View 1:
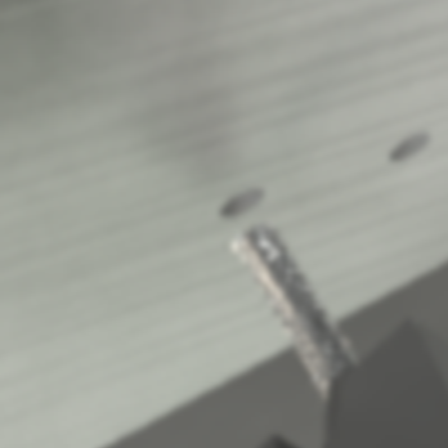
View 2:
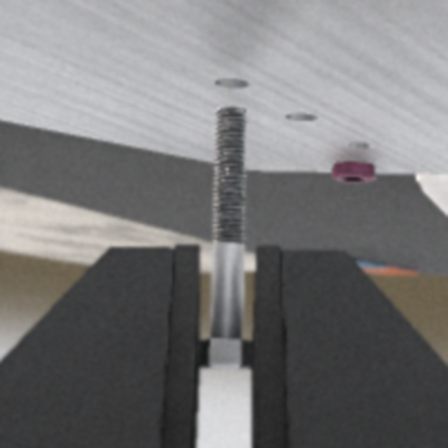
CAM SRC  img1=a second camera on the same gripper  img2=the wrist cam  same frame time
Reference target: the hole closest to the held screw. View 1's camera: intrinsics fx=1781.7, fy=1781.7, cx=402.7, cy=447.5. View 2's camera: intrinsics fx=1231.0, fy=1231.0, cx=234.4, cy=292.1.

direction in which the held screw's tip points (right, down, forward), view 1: [-0.51, -0.82, 0.26]
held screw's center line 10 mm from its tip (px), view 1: (331, 361)
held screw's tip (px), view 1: (254, 235)
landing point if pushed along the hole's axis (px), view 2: (232, 81)
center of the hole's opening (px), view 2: (232, 83)
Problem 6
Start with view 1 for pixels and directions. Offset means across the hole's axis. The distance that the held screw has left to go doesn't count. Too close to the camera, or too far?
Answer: Too close.
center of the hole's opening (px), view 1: (242, 203)
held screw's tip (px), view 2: (231, 109)
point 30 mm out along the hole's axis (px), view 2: (214, 412)
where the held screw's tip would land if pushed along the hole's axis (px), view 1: (235, 202)
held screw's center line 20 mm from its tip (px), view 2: (226, 329)
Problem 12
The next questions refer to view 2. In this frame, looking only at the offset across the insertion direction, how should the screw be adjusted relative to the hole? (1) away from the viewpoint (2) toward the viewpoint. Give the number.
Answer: 1
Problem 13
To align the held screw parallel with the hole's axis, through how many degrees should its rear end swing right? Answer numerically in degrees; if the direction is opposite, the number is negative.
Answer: -2
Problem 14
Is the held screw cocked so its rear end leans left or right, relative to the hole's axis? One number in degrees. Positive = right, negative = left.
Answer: 2
